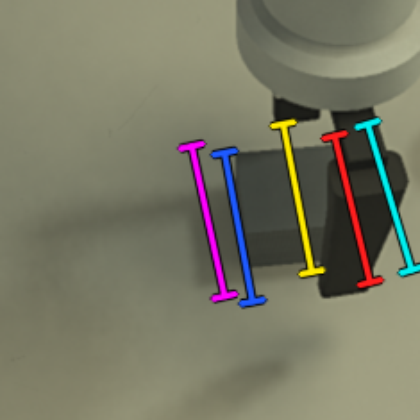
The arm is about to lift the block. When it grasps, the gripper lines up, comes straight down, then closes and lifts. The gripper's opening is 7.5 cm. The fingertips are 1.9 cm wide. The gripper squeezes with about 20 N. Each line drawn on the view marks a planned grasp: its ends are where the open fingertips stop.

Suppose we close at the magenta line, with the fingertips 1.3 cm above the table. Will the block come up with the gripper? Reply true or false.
false
